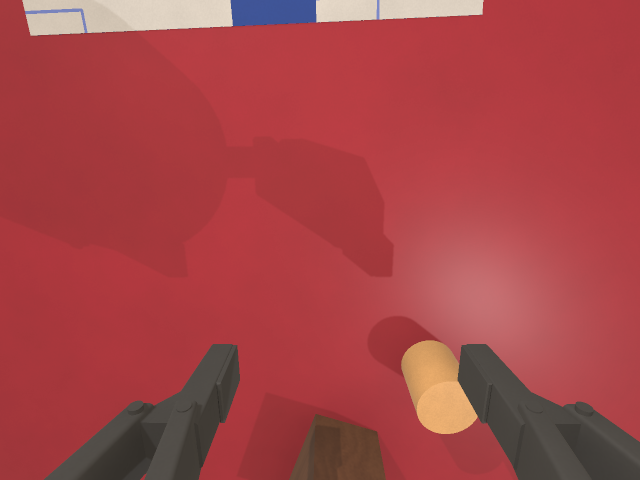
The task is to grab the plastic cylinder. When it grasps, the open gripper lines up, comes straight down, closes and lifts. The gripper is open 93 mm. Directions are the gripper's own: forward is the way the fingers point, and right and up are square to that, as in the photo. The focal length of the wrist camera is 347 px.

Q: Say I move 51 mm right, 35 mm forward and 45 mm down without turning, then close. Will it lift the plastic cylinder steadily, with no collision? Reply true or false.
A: true

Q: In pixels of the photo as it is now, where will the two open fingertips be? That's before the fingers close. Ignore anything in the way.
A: (350, 393) and (518, 393)

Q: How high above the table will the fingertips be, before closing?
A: 19 mm

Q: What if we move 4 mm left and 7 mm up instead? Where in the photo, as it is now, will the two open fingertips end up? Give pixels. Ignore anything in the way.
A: (227, 347) and (450, 347)

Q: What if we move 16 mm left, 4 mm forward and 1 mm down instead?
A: (205, 358) and (418, 358)
